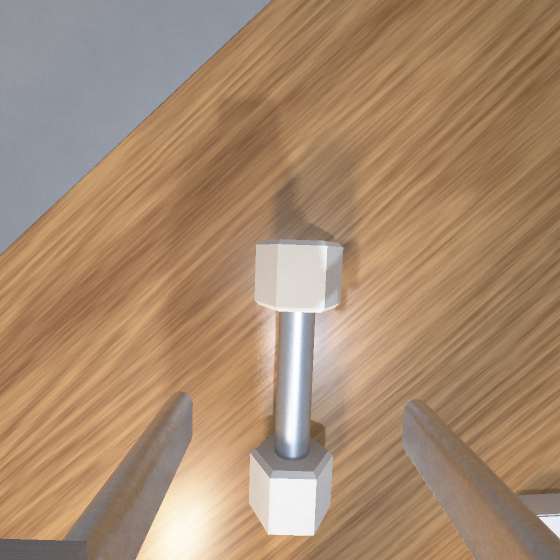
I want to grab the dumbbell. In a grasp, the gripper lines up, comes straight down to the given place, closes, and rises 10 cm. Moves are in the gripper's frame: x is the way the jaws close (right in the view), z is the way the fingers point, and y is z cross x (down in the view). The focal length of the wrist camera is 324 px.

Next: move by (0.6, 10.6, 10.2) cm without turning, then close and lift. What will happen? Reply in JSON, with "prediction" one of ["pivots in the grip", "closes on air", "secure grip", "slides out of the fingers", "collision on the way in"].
{"prediction": "pivots in the grip"}

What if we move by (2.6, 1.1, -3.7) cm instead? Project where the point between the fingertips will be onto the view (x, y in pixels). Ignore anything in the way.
(400, 531)

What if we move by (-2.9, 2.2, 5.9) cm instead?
(239, 403)

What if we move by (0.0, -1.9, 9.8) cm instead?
(290, 320)

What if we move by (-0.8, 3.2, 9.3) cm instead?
(275, 394)
